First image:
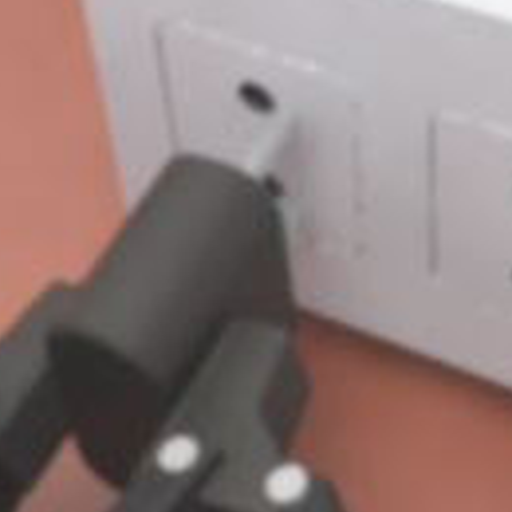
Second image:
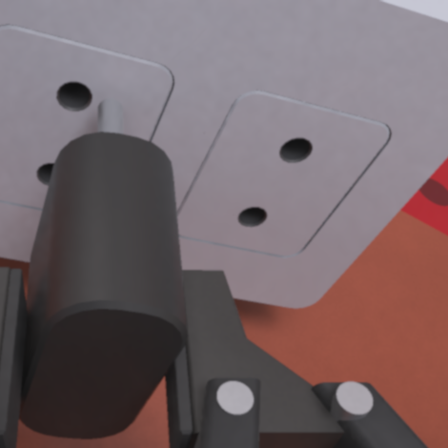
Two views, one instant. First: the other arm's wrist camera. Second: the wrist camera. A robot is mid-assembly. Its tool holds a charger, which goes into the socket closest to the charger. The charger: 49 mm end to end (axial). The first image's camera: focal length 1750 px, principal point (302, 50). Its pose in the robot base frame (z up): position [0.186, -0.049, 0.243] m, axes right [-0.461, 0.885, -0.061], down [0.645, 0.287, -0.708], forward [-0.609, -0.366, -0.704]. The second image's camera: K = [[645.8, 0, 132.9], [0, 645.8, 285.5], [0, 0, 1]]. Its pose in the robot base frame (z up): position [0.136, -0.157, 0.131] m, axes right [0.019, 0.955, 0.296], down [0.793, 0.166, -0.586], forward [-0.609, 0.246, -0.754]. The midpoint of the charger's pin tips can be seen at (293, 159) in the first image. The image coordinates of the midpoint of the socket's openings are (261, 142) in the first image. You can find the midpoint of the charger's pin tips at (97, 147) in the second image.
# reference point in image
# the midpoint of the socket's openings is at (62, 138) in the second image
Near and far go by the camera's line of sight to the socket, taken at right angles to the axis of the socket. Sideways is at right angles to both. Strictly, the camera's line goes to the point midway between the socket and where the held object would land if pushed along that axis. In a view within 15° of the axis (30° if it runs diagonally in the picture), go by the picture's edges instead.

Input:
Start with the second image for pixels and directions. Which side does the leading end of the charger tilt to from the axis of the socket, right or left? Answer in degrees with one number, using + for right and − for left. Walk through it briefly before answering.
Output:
Leading end at (97, 147)
30 mm back along its center line: (95, 276)
If it were straight, that would be at (94, 275)
The difference has a component of 1.4 px right
At about 6.39 px/mm, that's 1.4 / 6.39 = 0.2 mm
Its back end leans asin(0.2 / 30) = 0° that way
Answer: 0
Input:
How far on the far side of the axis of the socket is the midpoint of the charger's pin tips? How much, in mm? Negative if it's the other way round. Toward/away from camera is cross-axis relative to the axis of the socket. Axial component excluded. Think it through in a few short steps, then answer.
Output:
The second image: leading end at (97, 147), socket at (62, 138)
The first image: leading end at (293, 159), socket at (261, 142)
Let g be the gap along the axis, d the offset away from the second image's camera, and s the offset to the right in the second image
s ≈ 6.4 mm
In the second image it looks 1.1 mm out along the axis: 0.64 g + 0.77 d - 0.03 s = 1.1
In the first image it looks 5.2 mm across the axis (right is positive): 0.62 d + 0.79 s = 5.2
Solving: g = 1.7 mm, d = 0.2 mm
Answer: 0.2
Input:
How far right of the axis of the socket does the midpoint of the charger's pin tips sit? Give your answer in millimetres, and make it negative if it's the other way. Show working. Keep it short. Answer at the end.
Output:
Leading end at (97, 147), socket at (62, 138)
Gap along the axis ≈ 1.8 mm
Pushed straight in, it lands at (97, 141)
Its miss has a component of 34.8 px right
Scale that way ≈ 5.41 px/mm
Offset = 34.8 / 5.41 = 6.4 mm
Answer: 6.4
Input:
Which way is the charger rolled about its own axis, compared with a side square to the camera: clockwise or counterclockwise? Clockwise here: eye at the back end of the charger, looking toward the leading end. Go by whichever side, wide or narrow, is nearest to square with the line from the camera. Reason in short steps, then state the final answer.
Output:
Across its leading end, its midline runs from (86, 145) to (108, 150)
Square to the camera, that would run from (85, 147) to (108, 148)
So it's rolled about 13° clockwise
Answer: clockwise
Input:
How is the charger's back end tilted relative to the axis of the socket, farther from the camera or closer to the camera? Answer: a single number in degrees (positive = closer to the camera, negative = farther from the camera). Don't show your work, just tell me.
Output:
-1
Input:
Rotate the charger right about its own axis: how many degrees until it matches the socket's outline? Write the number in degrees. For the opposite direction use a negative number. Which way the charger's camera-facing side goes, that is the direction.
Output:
1
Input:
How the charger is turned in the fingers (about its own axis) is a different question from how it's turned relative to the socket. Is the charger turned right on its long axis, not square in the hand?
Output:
yes
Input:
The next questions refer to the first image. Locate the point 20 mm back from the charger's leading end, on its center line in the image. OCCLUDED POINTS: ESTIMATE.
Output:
(227, 260)
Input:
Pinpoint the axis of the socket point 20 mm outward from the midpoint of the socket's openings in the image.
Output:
(193, 239)
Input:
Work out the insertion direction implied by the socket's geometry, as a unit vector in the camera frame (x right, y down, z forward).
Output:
[0.46, -0.65, 0.61]
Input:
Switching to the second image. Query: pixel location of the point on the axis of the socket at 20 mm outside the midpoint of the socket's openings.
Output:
(57, 216)
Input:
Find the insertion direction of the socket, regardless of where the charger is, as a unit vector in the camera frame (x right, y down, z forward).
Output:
[-0.02, -0.79, 0.61]
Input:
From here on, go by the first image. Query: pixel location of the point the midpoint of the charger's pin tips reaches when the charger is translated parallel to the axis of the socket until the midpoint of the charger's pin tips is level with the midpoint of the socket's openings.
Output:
(299, 151)
